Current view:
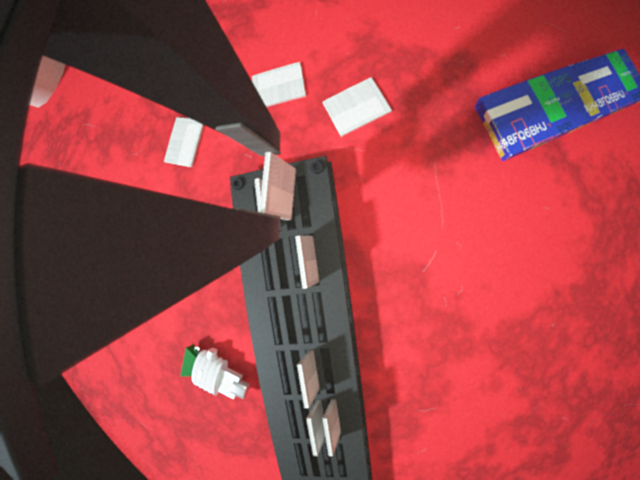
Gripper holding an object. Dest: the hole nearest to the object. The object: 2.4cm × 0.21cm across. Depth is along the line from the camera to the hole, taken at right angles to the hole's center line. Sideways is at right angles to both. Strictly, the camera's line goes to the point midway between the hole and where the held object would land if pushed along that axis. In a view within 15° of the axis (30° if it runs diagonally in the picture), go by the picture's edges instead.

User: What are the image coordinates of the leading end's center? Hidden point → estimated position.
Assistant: (291, 194)
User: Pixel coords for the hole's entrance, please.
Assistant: (303, 201)
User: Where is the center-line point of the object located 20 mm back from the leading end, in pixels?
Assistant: (276, 187)
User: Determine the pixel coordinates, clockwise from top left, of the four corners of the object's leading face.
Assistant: (291, 168), (295, 168), (291, 220), (286, 219)
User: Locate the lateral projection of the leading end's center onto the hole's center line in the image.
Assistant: (293, 197)
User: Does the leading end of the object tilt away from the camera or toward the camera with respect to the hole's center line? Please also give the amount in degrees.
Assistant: 0°
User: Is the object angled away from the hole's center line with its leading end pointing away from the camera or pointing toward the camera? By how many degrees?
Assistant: 0°
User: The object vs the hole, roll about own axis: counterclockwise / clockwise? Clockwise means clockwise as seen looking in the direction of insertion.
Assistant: Clockwise
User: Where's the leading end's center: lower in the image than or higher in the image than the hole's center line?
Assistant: Higher
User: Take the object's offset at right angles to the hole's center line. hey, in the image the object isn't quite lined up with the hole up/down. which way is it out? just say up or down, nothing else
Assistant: up
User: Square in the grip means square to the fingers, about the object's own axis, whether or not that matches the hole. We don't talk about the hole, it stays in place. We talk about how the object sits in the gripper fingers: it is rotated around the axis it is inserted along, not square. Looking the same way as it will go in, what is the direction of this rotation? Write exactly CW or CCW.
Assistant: CW
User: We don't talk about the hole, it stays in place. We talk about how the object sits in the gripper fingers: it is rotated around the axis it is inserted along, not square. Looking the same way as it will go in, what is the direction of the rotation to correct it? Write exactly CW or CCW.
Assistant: CCW
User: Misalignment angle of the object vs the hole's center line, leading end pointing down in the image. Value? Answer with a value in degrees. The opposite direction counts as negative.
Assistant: 0
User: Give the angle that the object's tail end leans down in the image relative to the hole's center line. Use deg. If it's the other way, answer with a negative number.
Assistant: 0
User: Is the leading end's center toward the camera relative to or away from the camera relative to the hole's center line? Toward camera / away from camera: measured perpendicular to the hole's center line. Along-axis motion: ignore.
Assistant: Away
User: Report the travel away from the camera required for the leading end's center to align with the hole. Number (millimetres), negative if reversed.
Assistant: -1
